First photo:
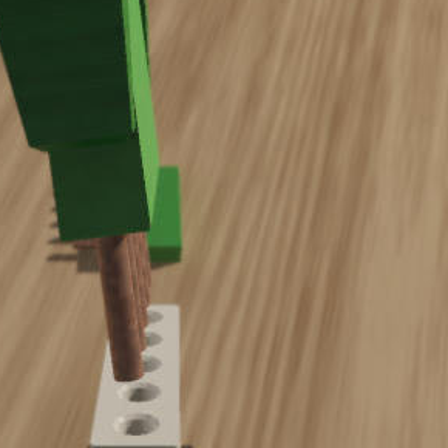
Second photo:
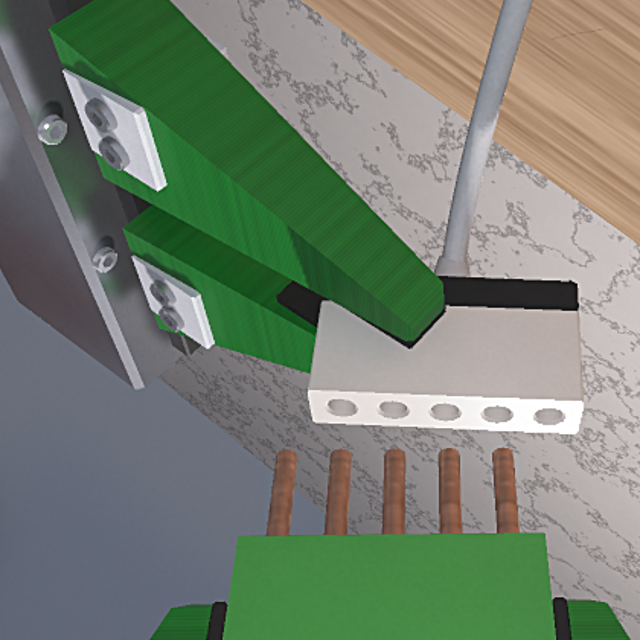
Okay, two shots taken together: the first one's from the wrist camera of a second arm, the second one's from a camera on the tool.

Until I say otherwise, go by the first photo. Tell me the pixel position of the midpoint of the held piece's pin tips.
(135, 326)
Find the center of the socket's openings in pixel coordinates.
(141, 364)
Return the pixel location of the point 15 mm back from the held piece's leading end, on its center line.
(119, 203)
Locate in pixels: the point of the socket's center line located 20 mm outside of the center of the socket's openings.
(140, 211)
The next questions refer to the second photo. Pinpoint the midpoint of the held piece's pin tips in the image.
(395, 454)
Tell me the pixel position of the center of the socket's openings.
(445, 412)
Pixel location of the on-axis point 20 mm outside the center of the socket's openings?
(438, 535)
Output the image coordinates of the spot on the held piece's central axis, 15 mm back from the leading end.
(393, 544)
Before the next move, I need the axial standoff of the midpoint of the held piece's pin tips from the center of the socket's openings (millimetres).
7.9 mm
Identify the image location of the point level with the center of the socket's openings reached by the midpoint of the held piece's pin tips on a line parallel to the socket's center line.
(399, 409)
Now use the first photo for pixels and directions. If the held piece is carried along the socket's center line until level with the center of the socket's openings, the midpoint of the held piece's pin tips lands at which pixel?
(136, 388)
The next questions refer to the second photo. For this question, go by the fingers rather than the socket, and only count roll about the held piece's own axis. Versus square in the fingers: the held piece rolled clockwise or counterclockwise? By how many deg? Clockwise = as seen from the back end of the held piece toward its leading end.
0°
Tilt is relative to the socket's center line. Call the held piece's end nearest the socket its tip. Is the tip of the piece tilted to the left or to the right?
The tip is tilted to the left.
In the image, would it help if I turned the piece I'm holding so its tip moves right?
Yes
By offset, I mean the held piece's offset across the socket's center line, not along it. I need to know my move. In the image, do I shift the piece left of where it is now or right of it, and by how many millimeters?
Right of it, 7.1 mm
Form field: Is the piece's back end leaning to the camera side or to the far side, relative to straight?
The back end leans 7° to the camera side.
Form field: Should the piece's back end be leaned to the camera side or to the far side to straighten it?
The back end should be leaned 7° to the far side.
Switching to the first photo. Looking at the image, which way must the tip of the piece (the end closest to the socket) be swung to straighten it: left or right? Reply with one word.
left
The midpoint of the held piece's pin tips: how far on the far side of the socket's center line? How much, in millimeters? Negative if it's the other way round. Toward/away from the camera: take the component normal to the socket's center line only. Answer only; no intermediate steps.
-7.1
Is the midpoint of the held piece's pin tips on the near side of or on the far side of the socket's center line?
near side
